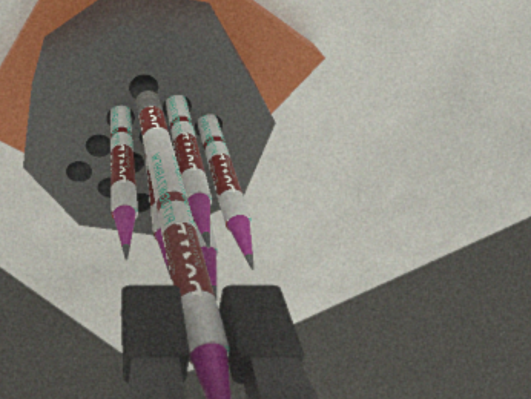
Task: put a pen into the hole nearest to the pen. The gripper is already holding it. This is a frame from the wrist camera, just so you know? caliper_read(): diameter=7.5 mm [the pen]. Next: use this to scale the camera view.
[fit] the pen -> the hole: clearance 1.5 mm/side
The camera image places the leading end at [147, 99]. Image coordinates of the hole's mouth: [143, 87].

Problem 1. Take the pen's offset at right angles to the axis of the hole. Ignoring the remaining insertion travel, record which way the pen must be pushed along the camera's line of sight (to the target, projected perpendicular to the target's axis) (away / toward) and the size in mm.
Away, 3.8 mm
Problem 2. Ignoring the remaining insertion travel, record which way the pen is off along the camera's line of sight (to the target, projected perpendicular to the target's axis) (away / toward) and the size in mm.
Toward, 3.8 mm
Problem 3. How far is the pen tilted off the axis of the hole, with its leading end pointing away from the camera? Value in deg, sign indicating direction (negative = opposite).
0
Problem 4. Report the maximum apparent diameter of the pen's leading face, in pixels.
17 px
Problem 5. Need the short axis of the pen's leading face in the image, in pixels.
15 px
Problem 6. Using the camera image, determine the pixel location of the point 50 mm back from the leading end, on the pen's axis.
[170, 198]
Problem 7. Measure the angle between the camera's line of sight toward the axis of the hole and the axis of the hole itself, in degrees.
28°
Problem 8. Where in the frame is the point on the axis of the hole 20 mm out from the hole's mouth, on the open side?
[147, 117]
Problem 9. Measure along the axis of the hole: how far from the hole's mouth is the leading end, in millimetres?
15.7 mm
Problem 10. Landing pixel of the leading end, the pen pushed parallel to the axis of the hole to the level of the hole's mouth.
[144, 77]
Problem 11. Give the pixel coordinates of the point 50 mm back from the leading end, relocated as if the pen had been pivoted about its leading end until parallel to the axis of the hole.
[160, 200]
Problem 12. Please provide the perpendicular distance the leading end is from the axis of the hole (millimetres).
3.9 mm
